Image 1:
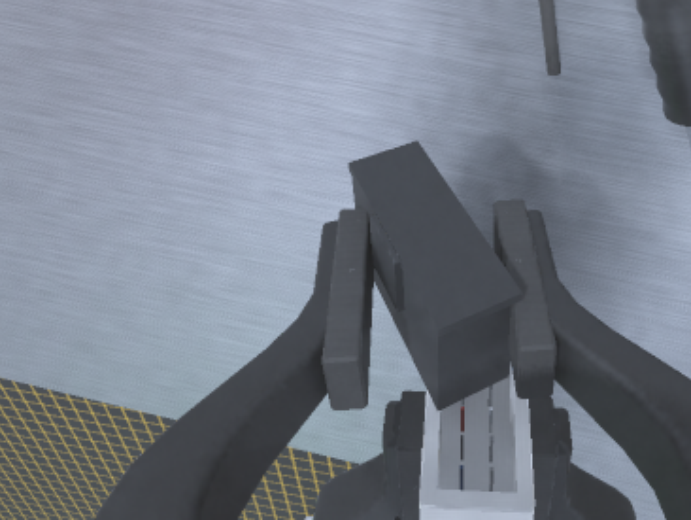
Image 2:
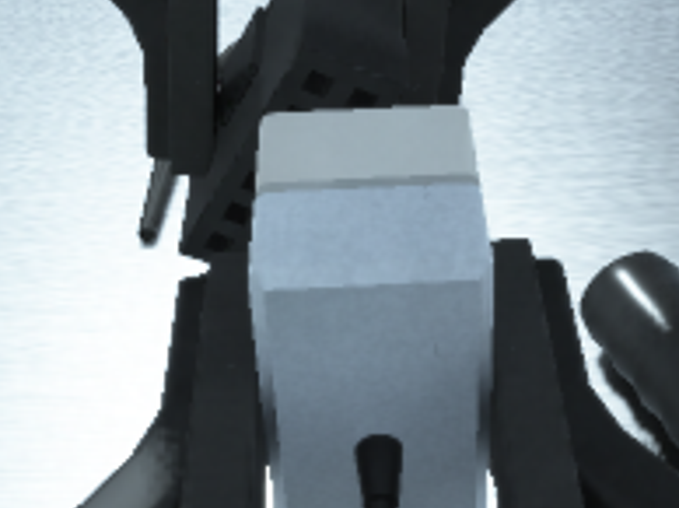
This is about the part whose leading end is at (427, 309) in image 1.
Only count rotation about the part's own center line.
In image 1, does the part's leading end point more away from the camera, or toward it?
Away

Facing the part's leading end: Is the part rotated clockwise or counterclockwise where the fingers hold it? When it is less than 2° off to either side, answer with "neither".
Clockwise
